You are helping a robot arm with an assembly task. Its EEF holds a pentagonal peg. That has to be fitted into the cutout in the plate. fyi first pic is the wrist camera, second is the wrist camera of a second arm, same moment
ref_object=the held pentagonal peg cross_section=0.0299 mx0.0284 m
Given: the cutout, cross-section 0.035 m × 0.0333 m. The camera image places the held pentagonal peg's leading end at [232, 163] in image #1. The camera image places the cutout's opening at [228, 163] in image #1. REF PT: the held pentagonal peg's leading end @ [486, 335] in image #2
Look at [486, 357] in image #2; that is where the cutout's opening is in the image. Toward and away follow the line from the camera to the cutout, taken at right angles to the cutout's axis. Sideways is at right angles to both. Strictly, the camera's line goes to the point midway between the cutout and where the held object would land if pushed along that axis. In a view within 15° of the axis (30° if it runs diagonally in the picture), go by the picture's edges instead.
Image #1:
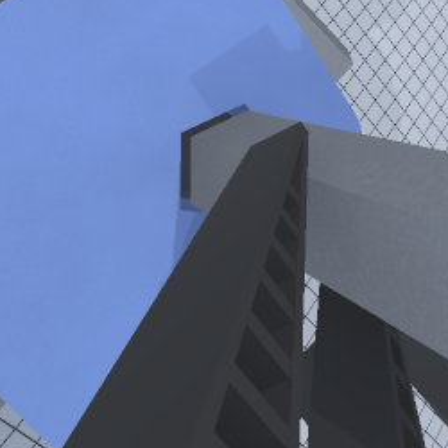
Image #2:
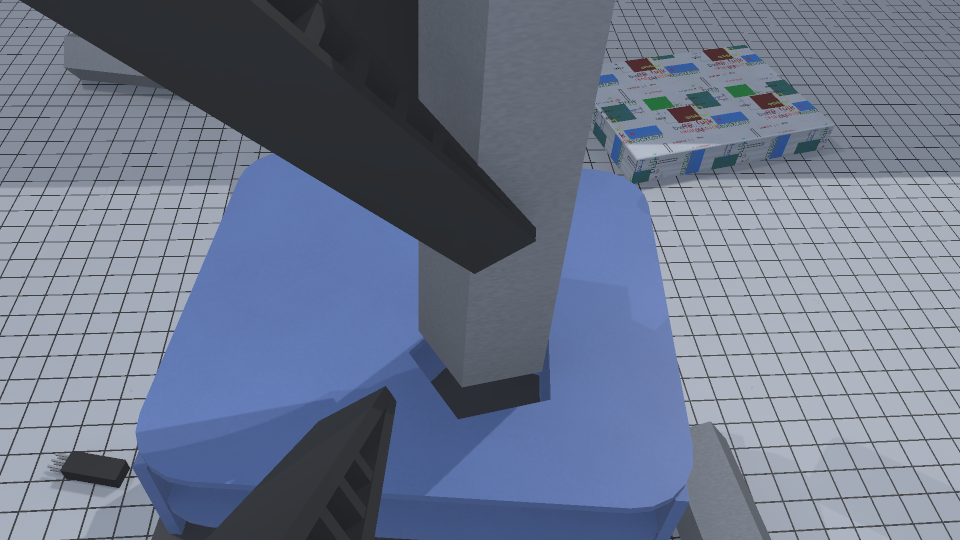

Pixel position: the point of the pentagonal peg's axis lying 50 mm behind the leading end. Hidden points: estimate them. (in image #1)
[329, 201]
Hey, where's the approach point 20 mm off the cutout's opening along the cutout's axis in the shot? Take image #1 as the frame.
[258, 176]
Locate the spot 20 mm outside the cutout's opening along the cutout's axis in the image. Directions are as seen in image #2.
[491, 300]
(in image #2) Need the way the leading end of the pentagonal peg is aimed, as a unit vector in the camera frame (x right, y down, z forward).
[-0.06, 0.70, 0.71]
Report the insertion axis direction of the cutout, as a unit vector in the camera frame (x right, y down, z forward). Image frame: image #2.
[-0.05, 0.70, 0.71]
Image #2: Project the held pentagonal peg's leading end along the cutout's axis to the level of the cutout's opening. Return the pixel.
[485, 351]
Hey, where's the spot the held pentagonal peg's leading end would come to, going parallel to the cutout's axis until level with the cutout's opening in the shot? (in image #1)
[224, 160]
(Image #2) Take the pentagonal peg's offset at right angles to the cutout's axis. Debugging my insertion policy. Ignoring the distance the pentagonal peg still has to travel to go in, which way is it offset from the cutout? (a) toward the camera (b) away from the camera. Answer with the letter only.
b
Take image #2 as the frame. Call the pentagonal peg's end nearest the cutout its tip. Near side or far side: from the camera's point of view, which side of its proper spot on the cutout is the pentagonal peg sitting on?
Far side
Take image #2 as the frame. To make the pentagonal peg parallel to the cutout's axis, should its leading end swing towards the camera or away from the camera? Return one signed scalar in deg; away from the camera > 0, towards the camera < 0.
0
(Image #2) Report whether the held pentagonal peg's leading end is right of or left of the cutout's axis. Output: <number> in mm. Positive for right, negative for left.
-0.5
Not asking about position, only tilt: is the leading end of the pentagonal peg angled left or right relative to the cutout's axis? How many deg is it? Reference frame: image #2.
0°
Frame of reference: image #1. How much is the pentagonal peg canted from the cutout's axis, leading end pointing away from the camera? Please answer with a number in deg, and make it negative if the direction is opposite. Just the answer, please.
0
